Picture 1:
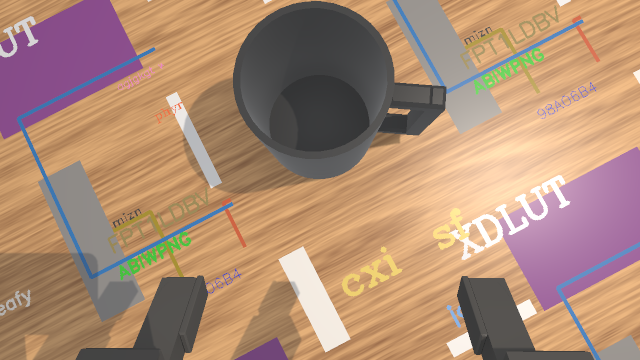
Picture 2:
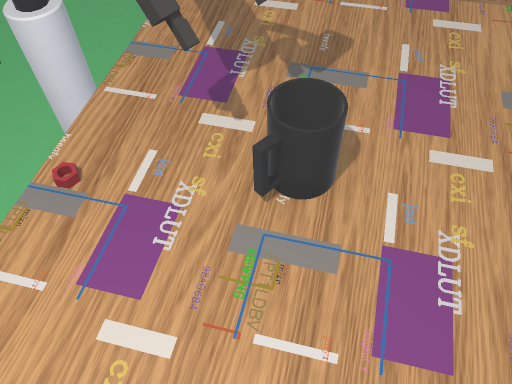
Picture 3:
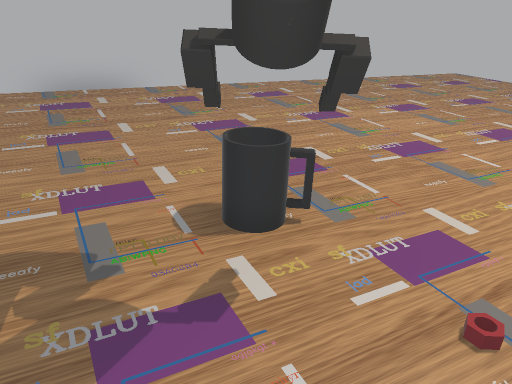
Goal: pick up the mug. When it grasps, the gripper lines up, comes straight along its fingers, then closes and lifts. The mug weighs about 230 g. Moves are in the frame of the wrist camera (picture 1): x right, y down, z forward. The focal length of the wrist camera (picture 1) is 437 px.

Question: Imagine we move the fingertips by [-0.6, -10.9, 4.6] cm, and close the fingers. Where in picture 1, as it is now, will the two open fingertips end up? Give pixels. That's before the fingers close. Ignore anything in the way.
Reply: [220, 12] and [412, 9]

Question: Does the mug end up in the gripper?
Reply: No.
